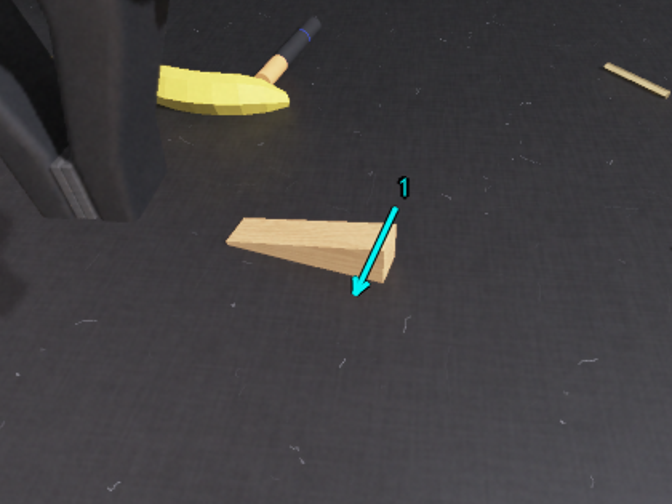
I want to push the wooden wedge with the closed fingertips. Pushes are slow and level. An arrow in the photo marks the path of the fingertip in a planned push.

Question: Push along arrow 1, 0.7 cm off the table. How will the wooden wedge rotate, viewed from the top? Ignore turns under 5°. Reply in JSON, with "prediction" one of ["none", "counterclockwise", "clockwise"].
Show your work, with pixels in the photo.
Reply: The push goes from [395, 209] to [355, 292].
In the photo, it goes mostly down.
The center of mass is at [329, 244].
The push's line passes right of the center of mass.
Pushing down, right of the center of mass, turns it clockwise.
Answer: {"prediction": "clockwise"}
